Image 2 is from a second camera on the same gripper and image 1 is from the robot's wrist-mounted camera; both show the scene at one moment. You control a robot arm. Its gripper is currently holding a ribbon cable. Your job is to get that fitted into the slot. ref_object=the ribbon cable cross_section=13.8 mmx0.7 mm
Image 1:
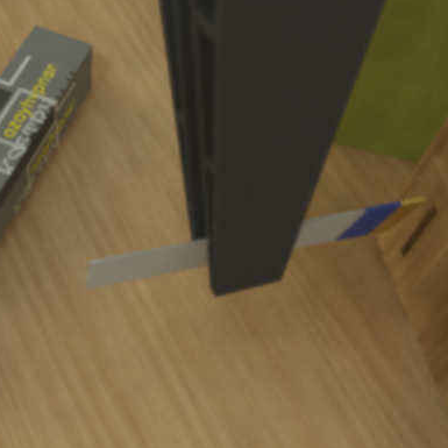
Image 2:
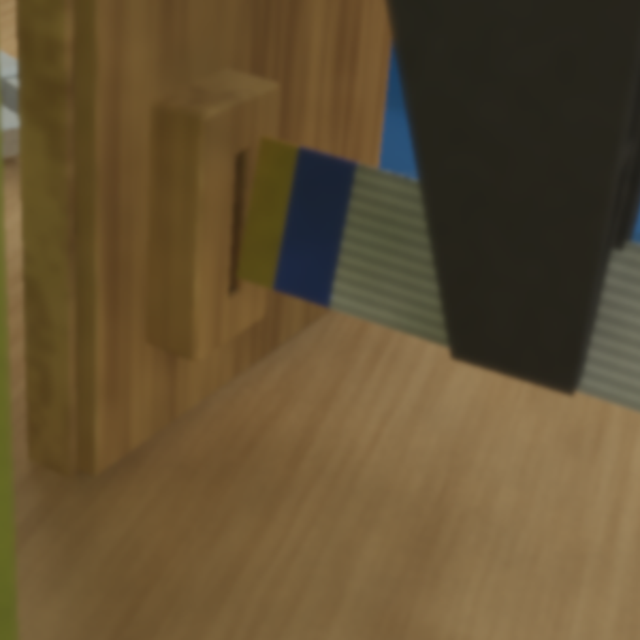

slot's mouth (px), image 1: [416, 232]
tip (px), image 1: [405, 214]
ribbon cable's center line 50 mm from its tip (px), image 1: [106, 272]
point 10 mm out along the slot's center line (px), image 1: [360, 240]
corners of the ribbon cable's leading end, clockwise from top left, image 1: [387, 227], [424, 196], [425, 200], [388, 230]
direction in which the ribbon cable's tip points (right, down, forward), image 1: [0.97, -0.18, 0.16]
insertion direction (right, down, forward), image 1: [0.98, -0.13, 0.14]
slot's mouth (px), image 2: [238, 224]
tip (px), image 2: [250, 207]
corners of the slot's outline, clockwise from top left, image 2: [237, 155], [247, 150], [239, 289], [230, 295]
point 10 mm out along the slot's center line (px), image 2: [326, 254]
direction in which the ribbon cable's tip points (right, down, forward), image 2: [-0.88, -0.29, 0.38]
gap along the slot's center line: 2.5 mm
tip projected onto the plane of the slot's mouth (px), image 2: [228, 200]
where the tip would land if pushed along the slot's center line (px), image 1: [419, 212]

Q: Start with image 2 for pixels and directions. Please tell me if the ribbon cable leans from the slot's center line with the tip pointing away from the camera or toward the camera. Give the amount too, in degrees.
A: toward, 3 degrees

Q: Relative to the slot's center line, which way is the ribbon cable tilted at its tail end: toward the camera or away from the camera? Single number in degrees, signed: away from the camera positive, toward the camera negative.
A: 3

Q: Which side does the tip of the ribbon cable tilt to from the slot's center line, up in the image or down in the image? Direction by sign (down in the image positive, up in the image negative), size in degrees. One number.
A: 1

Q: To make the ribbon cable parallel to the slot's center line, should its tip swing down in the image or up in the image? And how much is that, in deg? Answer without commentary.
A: up, 1 degree

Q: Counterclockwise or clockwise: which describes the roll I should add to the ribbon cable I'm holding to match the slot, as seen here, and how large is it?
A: Counterclockwise, 12°.

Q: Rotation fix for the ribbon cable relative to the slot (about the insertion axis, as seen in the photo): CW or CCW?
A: CCW

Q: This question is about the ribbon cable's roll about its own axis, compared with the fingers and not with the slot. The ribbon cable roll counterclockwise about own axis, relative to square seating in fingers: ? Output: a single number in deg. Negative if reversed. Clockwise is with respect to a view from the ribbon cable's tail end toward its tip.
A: -29

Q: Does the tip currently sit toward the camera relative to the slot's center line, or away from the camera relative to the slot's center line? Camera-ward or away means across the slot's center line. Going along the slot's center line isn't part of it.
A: toward

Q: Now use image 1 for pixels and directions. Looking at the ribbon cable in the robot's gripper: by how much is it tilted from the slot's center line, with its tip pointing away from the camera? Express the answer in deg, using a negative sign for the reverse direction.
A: 1

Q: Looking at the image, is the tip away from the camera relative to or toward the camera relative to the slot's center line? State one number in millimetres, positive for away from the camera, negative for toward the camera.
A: -1.9
